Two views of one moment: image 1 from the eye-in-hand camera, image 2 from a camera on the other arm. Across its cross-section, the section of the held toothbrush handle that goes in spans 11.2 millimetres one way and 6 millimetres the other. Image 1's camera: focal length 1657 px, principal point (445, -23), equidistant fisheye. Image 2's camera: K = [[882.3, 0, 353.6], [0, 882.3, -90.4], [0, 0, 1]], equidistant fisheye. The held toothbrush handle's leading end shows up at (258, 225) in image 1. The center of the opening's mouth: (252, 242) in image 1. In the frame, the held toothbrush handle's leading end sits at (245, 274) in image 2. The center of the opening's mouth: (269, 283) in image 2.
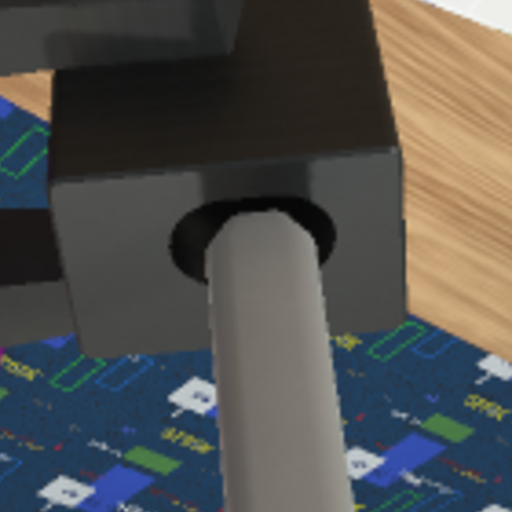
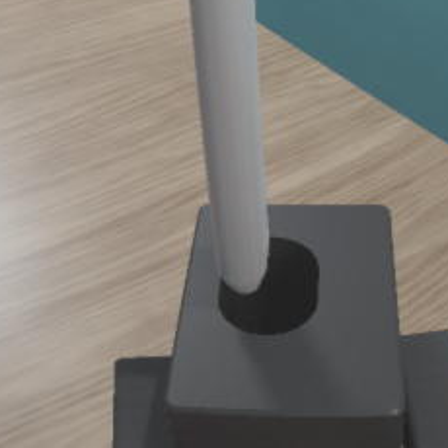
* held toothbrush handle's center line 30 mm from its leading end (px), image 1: (282, 444)
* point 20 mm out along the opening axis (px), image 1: (267, 380)
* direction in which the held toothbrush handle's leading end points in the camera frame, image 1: [-0.16, -0.55, 0.82]
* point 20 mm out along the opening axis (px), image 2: (260, 161)
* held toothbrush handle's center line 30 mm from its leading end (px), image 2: (228, 78)
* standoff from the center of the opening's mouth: 1 mm
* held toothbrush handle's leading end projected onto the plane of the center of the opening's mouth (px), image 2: (246, 279)
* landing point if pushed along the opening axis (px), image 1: (257, 220)
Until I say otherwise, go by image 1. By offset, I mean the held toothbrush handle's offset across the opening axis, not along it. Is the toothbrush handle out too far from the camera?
No
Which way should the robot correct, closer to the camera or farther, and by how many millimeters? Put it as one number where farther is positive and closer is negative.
+3 mm
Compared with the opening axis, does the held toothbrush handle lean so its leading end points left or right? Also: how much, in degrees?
0°
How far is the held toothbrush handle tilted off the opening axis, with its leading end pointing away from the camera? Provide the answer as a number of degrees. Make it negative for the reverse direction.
0
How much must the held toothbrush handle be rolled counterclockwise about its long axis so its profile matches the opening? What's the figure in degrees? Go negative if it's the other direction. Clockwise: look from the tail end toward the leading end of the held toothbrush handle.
0
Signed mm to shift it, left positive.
1 mm
